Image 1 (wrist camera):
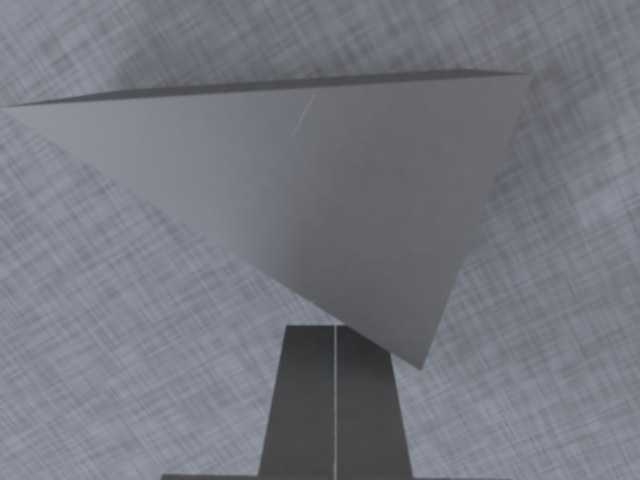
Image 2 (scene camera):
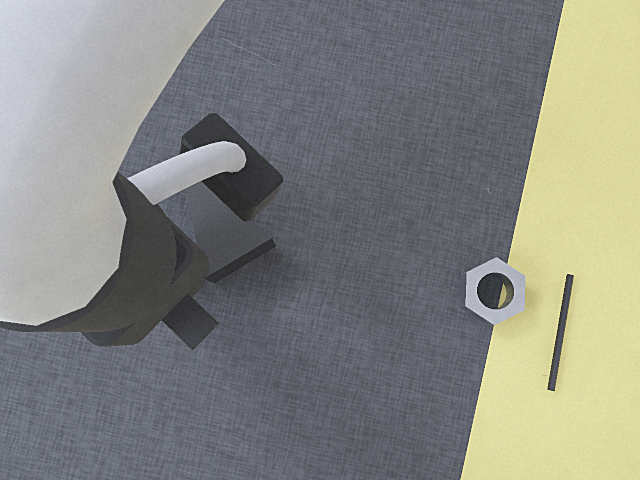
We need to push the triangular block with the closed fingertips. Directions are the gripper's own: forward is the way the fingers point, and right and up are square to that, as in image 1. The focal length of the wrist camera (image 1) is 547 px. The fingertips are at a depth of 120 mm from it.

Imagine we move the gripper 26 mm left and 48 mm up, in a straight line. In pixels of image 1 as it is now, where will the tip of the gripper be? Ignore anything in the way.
[200, 149]

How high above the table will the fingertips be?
20 mm

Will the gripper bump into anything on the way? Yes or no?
Yes
